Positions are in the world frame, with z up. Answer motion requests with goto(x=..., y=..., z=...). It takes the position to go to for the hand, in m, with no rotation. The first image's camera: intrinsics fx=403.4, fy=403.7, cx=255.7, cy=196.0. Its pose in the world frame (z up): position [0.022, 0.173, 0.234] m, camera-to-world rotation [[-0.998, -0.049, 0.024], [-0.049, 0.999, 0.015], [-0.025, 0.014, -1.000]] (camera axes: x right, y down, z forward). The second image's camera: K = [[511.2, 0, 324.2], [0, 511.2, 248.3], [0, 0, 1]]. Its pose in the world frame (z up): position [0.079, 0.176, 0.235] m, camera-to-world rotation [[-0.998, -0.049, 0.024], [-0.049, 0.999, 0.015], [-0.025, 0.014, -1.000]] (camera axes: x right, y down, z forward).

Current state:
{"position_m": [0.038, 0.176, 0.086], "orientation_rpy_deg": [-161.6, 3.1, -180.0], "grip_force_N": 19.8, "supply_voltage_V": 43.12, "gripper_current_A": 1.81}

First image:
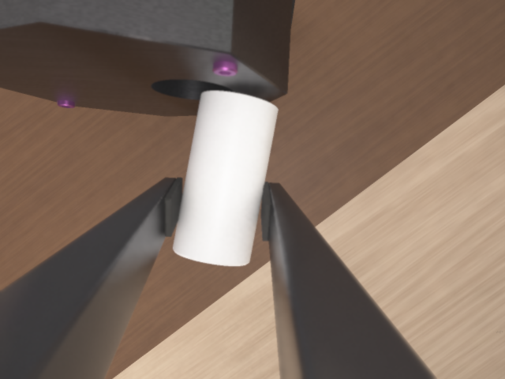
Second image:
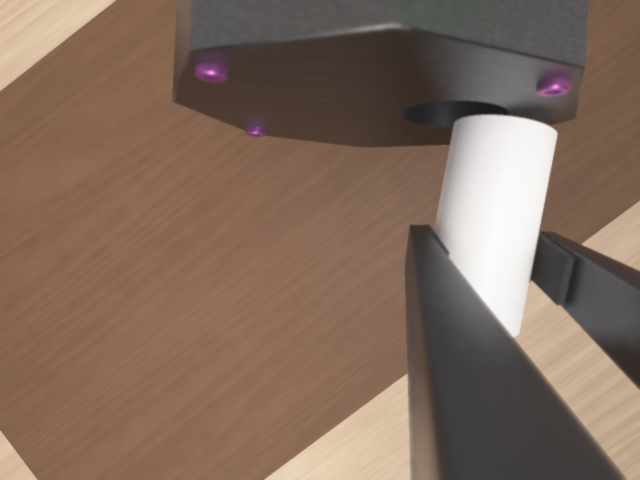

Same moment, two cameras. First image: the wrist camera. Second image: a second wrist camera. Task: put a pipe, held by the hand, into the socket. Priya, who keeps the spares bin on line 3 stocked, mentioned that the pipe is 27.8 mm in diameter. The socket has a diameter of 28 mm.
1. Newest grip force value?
19.8 N
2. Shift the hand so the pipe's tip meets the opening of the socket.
goto(x=0.054, y=0.174, z=0.093)
